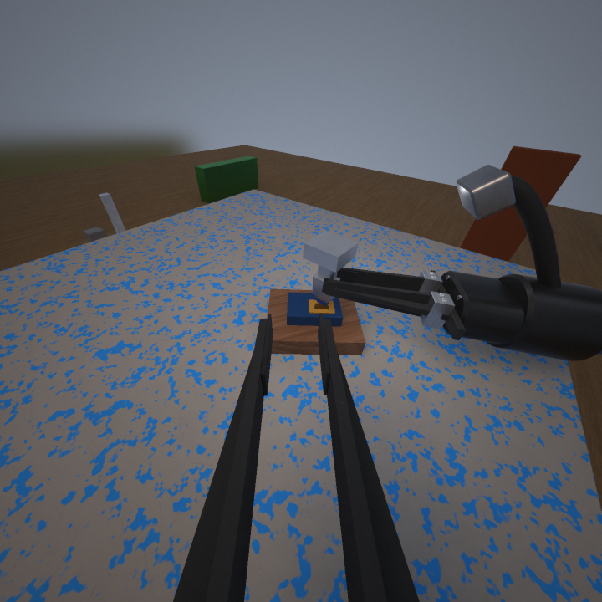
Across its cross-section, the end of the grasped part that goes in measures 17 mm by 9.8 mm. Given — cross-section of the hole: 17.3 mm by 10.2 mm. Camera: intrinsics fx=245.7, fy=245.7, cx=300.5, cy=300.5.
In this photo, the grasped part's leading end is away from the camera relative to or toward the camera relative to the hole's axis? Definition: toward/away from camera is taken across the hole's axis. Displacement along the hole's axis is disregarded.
away
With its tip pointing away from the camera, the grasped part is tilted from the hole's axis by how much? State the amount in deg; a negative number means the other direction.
0
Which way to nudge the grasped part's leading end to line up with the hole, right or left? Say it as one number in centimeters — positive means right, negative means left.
-0.07
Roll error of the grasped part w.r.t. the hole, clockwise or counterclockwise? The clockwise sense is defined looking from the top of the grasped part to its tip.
clockwise
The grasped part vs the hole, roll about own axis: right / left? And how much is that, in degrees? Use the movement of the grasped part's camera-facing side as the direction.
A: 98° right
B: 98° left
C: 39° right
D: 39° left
D
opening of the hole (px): (321, 306)
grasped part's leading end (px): (322, 302)
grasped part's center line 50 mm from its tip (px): (328, 263)
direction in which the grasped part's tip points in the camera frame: [-0.05, 0.76, 0.65]
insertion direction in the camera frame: [-0.05, 0.76, 0.65]
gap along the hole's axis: 0.25 cm
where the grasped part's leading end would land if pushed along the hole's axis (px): (322, 304)
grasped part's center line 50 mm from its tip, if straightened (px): (328, 263)
